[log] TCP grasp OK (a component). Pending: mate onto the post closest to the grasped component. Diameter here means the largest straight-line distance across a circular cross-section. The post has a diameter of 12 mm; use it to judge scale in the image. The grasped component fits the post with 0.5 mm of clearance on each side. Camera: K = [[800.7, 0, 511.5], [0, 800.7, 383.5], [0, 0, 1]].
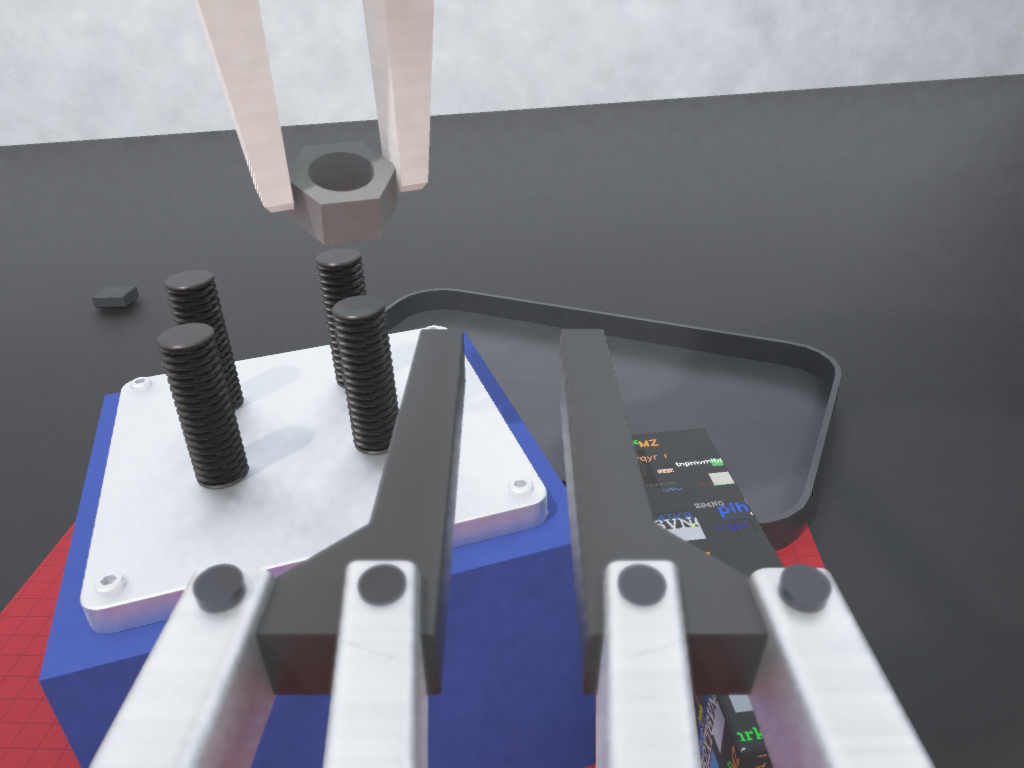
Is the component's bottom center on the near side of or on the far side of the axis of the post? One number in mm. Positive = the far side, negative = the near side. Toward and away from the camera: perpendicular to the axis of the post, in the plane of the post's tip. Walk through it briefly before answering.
Bottom at (344, 212), post at (358, 305)
Gap along the axis ≈ 21.1 mm
Pushed straight on, it lands at (358, 306)
Its miss has a component of 0.5 px to the near side
Scale that way ≈ 1.81 px/mm
Offset = 0.5 / 1.81 = 0.3 mm
Answer: -0.3

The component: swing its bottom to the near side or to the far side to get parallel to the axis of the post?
Near side

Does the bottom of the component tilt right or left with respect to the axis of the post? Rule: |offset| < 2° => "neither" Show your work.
Bottom at (344, 212)
10 mm back along its center line: (341, 172)
If it were straight, that would be at (337, 164)
The difference has a component of 3.3 px right
At about 5.11 px/mm, that's 3.3 / 5.11 = 0.6 mm
Its rear end leans asin(0.6 / 10) = 3° that way, so its bottom points left
Answer: Left

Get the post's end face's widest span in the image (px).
53

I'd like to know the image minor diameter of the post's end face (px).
21

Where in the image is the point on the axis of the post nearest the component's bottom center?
(344, 212)
